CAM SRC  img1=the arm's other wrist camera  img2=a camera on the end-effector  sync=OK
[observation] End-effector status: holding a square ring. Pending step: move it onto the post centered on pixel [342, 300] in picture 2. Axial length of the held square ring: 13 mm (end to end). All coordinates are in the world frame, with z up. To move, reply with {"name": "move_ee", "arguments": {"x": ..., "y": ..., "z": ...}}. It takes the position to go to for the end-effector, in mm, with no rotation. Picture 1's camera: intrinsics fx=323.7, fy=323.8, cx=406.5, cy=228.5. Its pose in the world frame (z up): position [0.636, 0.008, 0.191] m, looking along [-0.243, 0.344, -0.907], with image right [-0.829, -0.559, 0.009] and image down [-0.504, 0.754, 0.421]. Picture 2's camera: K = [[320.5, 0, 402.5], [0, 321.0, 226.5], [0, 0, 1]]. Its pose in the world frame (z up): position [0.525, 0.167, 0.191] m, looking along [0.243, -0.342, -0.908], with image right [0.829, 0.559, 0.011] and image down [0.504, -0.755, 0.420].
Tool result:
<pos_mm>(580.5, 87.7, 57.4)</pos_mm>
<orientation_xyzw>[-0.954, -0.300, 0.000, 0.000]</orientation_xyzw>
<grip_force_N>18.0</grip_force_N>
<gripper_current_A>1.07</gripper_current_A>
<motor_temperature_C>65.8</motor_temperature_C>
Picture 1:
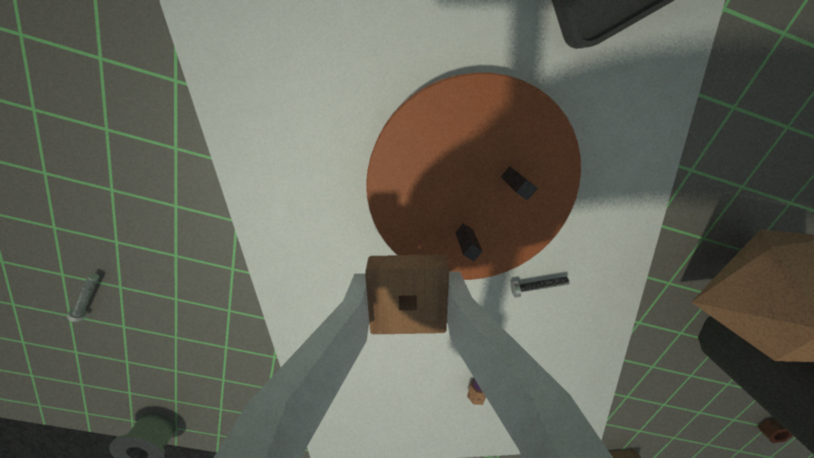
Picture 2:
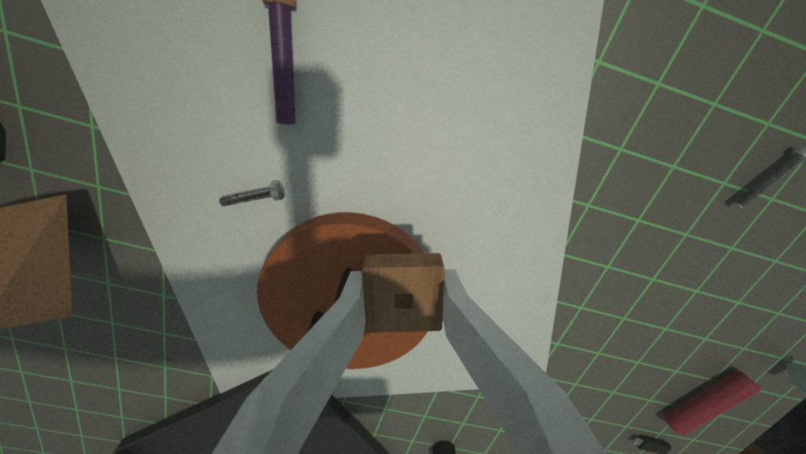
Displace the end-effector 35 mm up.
{"name": "move_ee", "arguments": {"x": 580.5, "y": 87.7, "z": 92.4}}
